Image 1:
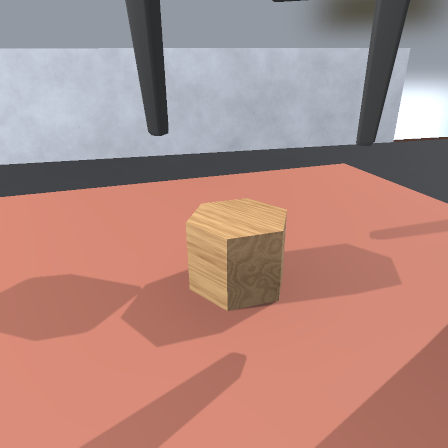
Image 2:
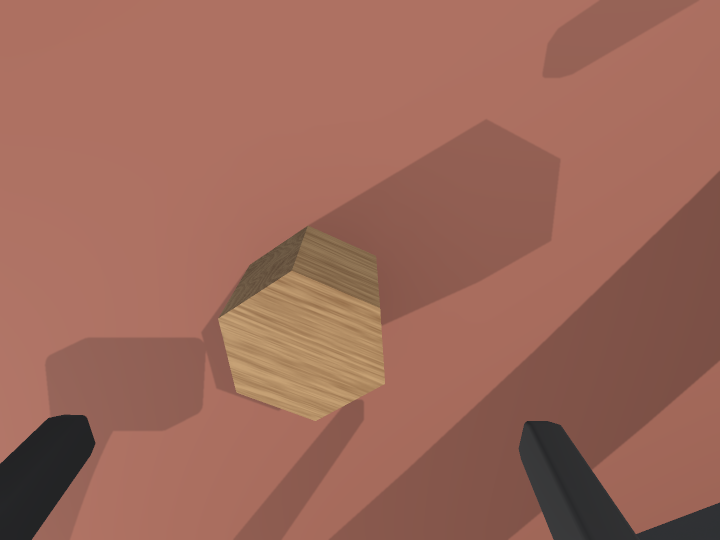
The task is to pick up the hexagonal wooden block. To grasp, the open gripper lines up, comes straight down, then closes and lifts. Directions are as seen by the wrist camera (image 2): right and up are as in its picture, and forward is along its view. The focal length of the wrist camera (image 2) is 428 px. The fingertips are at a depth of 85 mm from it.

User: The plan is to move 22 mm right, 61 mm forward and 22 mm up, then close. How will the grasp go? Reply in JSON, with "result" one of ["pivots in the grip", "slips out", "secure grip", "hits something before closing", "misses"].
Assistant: {"result": "hits something before closing"}

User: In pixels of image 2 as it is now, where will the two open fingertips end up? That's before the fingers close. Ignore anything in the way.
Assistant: [267, 298] and [517, 301]

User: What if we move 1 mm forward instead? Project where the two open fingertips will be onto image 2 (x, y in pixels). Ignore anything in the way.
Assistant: [95, 428] and [519, 434]

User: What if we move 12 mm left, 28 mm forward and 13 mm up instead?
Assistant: [112, 343] and [436, 347]
